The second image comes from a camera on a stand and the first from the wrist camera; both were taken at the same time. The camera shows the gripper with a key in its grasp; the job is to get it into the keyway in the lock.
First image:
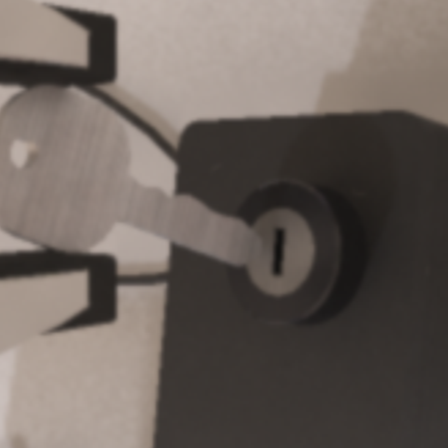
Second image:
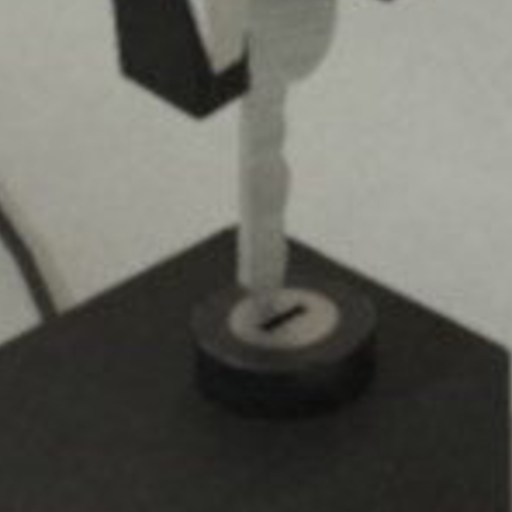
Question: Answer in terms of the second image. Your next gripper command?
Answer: Tilt the key's rear end 3° to the left and 14° nearer to the camera, pivoting on its tip. Shift the key 2 mm to the right and 3 mm nearer to the camera. Then guide it straight in.
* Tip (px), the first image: (257, 247)
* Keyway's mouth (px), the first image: (278, 251)
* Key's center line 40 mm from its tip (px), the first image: (38, 161)
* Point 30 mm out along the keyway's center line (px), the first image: (135, 236)
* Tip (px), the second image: (264, 302)
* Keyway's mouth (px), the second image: (283, 318)
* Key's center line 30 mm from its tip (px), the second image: (267, 60)
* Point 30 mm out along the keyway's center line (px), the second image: (274, 99)
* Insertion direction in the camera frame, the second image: [0.00, 0.89, 0.45]
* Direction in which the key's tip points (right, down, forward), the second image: [-0.03, 0.98, 0.22]
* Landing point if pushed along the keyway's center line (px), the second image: (264, 305)
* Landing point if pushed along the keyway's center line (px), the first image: (259, 247)
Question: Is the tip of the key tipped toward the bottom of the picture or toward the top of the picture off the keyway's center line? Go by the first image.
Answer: Down
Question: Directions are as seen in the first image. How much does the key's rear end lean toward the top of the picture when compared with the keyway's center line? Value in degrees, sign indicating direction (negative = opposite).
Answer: 11
